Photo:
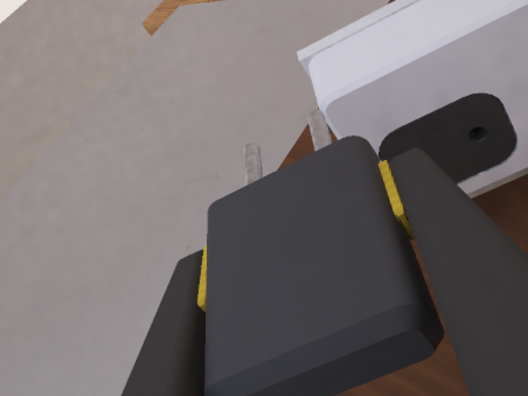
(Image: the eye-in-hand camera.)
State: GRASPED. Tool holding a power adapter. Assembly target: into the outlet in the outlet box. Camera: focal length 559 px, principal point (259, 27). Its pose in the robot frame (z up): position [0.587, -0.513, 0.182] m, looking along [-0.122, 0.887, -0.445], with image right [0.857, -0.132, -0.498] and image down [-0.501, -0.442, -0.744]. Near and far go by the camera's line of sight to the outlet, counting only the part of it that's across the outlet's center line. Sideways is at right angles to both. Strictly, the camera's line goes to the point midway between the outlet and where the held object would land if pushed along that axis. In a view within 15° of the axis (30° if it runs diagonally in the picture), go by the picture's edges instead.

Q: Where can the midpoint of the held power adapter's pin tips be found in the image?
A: (283, 132)
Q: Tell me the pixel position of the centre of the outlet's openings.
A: (448, 148)
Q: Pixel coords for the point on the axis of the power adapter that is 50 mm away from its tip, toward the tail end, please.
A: (313, 311)
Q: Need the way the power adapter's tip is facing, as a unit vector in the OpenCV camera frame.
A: [-0.07, -0.48, 0.88]
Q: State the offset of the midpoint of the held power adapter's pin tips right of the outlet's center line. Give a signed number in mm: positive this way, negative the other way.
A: -41
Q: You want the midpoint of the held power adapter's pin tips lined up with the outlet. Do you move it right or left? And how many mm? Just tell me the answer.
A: Right, 41 mm
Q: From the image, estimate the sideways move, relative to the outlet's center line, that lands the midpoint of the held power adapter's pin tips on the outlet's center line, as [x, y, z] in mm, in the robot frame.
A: [34.8, -2.5, -42.8]
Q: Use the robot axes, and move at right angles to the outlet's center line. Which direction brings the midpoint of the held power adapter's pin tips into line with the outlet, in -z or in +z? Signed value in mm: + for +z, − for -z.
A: -43
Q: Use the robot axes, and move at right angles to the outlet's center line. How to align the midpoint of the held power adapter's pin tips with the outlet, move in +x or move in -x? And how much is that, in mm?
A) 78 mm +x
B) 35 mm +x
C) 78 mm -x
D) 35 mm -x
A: B
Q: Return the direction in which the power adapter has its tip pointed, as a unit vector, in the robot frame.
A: [0.07, 1.00, 0.00]
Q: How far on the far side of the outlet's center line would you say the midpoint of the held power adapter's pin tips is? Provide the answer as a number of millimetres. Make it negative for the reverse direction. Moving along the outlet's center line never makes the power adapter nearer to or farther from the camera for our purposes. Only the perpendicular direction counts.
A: -37
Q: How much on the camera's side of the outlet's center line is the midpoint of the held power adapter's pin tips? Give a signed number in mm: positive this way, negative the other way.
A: 37
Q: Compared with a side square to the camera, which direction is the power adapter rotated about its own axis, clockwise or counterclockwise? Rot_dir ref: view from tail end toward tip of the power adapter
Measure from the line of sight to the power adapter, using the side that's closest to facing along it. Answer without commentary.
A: Counterclockwise
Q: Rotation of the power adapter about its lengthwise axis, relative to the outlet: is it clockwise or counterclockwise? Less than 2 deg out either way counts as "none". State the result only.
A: none
